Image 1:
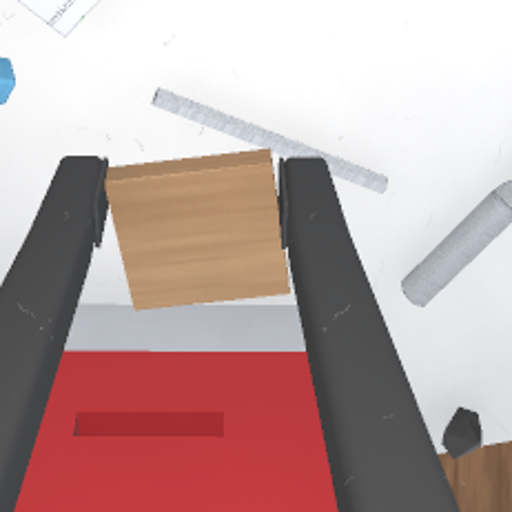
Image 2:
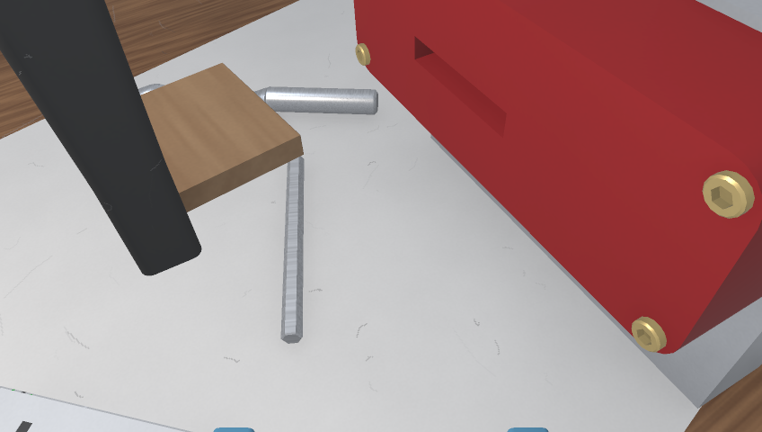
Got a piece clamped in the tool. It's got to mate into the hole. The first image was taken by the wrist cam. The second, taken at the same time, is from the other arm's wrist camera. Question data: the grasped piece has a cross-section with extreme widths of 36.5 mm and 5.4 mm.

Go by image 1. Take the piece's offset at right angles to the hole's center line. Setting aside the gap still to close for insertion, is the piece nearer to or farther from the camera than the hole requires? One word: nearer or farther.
nearer
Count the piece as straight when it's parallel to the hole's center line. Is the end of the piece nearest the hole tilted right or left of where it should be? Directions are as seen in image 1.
right
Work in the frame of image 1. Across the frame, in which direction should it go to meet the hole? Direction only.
left
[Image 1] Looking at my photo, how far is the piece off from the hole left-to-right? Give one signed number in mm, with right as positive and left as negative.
+16.0 mm
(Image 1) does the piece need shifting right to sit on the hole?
no
